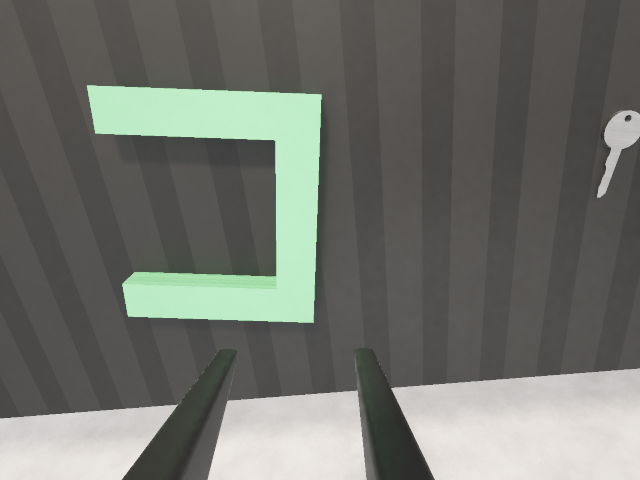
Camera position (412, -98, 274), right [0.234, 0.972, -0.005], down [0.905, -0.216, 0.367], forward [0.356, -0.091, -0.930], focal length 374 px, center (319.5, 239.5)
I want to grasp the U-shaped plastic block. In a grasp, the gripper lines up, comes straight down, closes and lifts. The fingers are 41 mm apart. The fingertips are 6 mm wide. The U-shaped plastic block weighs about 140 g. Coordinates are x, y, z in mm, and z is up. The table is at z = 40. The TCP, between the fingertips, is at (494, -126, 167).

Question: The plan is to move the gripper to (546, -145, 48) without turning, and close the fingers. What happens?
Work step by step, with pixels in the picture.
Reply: Open fingertips: (271, 308) and (329, 308)
Their height above the table: 8 mm
Way in: a finger hits the U-shaped plastic block at (262, 318).
Answer: A finger hits the U-shaped plastic block on the way in.
